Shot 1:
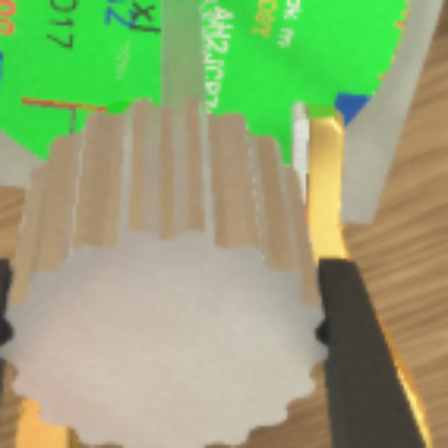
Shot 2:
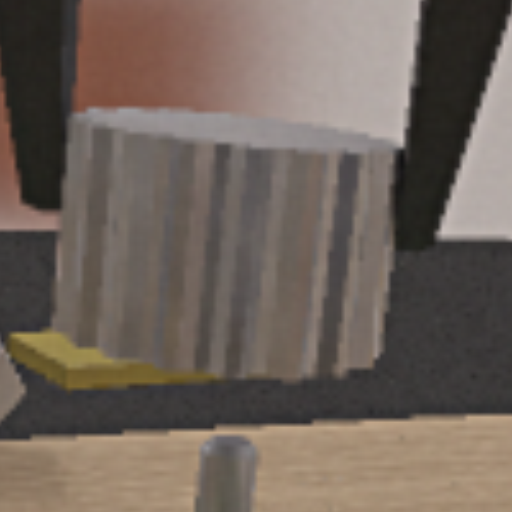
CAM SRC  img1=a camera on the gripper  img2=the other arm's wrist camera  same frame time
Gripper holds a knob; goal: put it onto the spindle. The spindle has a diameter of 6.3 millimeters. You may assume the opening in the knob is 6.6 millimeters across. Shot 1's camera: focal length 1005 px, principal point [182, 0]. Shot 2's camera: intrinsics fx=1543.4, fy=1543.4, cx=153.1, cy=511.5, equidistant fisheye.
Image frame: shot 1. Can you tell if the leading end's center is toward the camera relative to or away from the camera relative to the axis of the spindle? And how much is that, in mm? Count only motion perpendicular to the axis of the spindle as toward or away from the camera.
Away, 2.8 mm
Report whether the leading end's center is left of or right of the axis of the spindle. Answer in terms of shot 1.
Left
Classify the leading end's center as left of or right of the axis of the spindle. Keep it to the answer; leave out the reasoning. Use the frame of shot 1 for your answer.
Left
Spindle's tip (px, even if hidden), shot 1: [184, 133]
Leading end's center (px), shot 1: [164, 210]
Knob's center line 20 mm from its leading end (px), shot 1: [164, 340]
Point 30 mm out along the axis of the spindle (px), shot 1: [189, 307]
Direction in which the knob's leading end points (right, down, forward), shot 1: [-0.02, -0.50, 0.87]
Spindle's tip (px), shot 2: [231, 439]
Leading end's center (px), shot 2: [215, 335]
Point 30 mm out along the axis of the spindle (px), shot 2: [260, 161]
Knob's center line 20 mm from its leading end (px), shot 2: [234, 143]
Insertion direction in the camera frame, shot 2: [-0.09, 0.94, 0.34]
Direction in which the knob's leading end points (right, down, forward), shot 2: [-0.09, 0.94, 0.34]
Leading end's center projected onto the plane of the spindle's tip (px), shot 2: [204, 444]
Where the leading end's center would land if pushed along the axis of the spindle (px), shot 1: [164, 150]
